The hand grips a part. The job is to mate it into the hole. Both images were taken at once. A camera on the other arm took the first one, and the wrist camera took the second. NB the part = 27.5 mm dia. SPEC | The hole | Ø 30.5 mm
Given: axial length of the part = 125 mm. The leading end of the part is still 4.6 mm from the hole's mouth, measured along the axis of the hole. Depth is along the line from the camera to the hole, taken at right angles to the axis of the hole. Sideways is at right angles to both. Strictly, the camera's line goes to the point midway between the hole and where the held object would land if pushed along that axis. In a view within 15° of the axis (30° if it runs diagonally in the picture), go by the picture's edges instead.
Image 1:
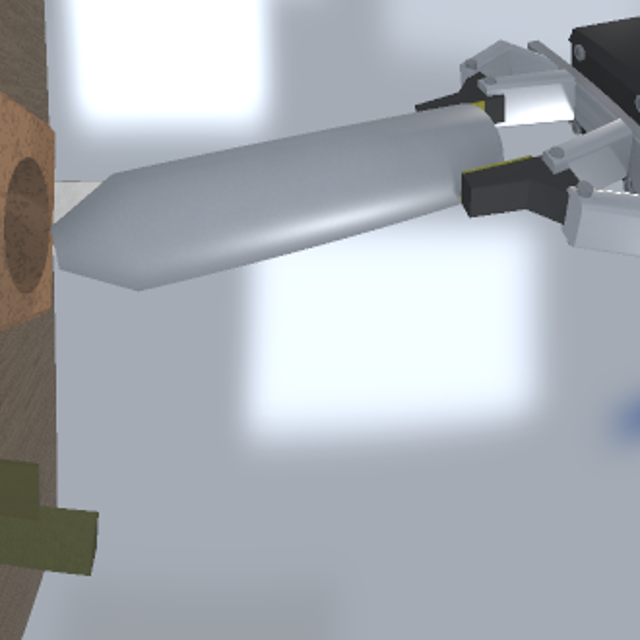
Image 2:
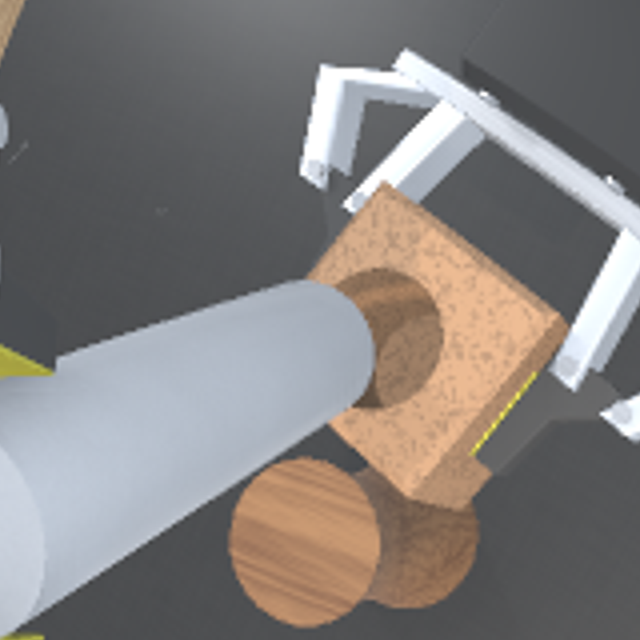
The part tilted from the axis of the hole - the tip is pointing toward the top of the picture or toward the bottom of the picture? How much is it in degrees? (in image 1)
Down, 14 deg
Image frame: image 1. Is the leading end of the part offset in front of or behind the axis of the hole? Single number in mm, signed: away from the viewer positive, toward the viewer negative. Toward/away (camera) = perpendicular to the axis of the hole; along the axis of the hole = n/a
5
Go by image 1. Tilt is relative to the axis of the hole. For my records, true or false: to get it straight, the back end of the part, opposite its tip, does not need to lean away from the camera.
True
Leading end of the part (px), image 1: (55, 248)
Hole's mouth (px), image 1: (29, 225)
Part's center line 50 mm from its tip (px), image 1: (259, 202)
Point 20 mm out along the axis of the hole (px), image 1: (119, 227)
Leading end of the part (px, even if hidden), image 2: (336, 336)
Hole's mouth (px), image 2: (374, 338)
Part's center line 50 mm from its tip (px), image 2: (234, 385)
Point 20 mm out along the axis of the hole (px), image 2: (339, 317)
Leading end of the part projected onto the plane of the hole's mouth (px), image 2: (344, 341)
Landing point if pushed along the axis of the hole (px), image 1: (35, 247)
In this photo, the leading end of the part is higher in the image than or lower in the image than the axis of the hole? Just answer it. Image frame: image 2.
Lower
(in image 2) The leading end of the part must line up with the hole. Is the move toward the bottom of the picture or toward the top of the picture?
Up
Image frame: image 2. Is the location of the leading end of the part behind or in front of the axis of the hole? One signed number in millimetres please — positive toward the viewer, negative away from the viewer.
-6
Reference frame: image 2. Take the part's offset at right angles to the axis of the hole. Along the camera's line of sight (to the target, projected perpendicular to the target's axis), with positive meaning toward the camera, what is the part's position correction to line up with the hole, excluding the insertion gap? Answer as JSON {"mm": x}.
{"mm": 6}
